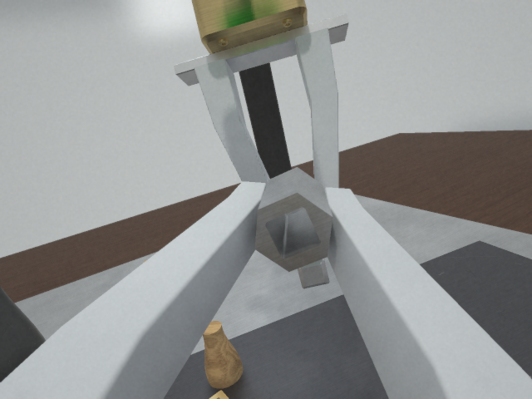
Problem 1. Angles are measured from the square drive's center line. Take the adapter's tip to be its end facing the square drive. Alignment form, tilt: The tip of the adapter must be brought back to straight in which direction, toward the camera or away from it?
The tip must be brought back 3° away from the camera.
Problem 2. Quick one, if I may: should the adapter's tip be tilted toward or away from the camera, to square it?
Away
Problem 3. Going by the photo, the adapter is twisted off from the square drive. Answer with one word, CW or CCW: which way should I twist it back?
CW
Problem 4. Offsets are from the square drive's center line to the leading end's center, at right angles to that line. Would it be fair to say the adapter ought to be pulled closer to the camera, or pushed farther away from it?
pushed
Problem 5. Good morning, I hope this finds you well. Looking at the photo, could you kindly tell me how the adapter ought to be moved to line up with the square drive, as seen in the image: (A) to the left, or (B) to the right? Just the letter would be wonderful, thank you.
B
